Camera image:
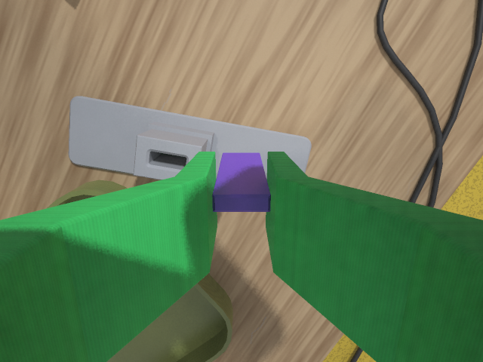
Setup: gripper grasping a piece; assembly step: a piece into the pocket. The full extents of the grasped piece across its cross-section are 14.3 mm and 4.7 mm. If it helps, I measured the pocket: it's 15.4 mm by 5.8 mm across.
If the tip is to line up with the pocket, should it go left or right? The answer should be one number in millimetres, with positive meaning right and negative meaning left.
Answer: -30.8
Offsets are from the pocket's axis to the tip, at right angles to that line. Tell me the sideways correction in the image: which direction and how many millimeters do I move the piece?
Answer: Left, 30.8 mm
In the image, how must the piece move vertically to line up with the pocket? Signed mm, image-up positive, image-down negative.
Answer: -2.9 mm
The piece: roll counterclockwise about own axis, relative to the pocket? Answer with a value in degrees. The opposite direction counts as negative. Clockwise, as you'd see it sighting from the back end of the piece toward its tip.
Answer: 10
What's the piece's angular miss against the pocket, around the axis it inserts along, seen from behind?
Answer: 10 degrees counterclockwise
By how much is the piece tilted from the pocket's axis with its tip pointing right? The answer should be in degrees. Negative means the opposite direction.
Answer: 0
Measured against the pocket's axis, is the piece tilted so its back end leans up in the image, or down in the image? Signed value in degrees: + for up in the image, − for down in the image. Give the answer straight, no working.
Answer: -2
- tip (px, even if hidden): (241, 158)
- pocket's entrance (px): (167, 161)
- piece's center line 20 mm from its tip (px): (241, 173)
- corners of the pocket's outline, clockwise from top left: (149, 151), (186, 157), (184, 171), (147, 164)
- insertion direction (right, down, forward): [-0.01, -0.27, 0.96]
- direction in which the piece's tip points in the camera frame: [0.00, -0.31, 0.95]
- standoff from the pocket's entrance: 8.5 mm
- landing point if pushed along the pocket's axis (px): (241, 154)
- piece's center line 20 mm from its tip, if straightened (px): (241, 170)
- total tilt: 3°
